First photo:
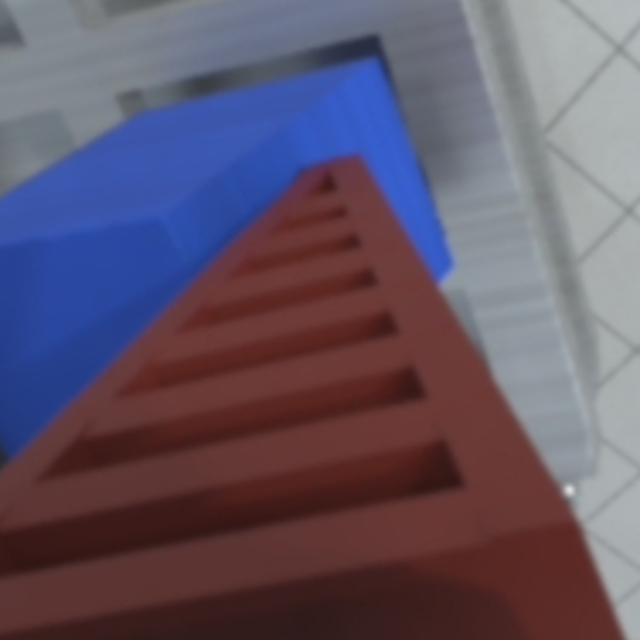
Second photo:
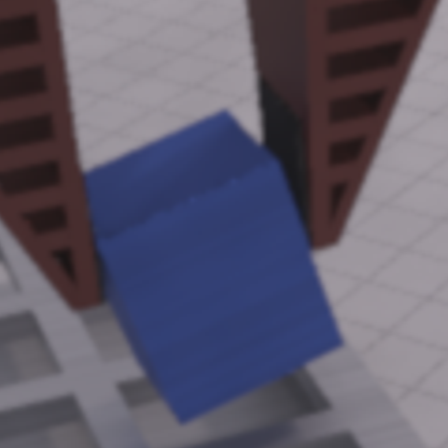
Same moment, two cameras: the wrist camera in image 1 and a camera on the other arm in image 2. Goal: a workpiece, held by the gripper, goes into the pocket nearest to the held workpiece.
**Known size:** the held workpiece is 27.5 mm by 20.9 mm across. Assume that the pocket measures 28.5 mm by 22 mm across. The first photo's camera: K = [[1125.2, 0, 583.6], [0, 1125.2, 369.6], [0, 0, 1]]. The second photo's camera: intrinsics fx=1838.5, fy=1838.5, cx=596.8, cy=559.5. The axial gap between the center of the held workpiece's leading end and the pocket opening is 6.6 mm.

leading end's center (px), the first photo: (297, 186)
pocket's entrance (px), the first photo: (284, 167)
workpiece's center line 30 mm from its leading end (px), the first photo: (107, 347)
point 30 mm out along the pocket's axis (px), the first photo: (176, 308)
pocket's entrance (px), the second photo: (223, 395)
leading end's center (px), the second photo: (240, 354)
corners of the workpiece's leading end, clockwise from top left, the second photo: (137, 364), (294, 288), (345, 345), (181, 426)
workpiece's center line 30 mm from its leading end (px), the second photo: (170, 188)
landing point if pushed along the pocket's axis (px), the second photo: (244, 390)
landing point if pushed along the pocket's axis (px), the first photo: (315, 161)
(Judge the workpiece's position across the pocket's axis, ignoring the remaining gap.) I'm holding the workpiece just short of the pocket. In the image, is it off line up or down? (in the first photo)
up
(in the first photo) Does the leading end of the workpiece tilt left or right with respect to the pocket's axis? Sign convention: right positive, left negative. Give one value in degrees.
+12.7
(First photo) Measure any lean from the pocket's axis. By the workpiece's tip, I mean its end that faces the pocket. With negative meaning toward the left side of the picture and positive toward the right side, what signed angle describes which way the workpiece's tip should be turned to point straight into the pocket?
-12.7°
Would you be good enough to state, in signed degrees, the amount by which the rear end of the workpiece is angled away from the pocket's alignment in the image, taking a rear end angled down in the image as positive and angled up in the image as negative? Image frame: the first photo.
+2.1°
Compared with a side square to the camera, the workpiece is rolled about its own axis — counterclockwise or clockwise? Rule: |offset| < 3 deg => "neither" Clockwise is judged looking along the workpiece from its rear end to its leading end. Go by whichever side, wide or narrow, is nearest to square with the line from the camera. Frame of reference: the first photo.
clockwise
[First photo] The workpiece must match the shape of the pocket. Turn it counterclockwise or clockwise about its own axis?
clockwise
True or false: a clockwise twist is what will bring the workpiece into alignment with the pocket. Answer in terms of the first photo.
True
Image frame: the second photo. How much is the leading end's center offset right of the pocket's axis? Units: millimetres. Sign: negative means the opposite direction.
+3
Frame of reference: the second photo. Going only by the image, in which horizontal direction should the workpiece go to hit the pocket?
Leftward
